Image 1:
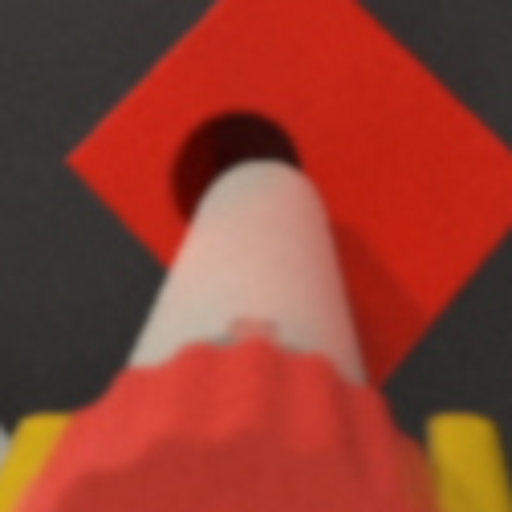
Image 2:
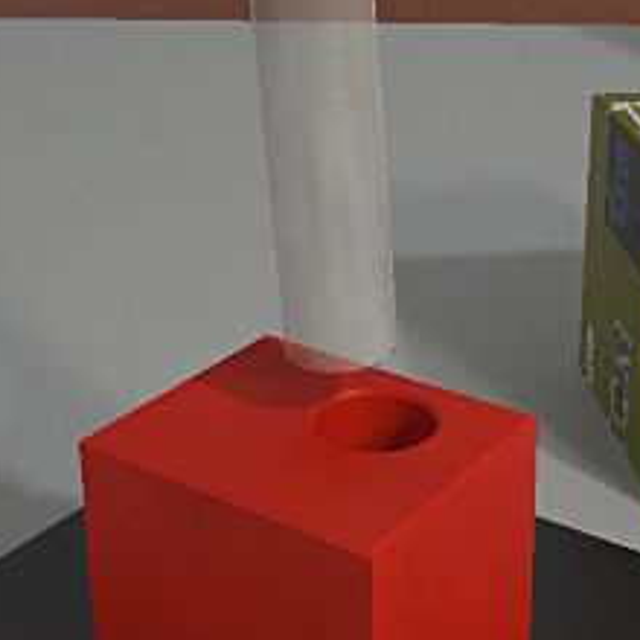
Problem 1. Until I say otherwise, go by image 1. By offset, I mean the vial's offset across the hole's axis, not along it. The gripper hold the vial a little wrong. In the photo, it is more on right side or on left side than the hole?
Right side
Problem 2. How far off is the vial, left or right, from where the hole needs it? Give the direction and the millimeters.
4.7 mm right
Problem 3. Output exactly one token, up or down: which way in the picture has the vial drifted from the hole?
down
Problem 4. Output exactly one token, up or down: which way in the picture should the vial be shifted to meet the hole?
up
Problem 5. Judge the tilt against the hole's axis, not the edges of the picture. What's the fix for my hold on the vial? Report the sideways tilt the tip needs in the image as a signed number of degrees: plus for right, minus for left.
4°
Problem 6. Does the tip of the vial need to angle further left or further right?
Further right
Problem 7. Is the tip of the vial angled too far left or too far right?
Too far left
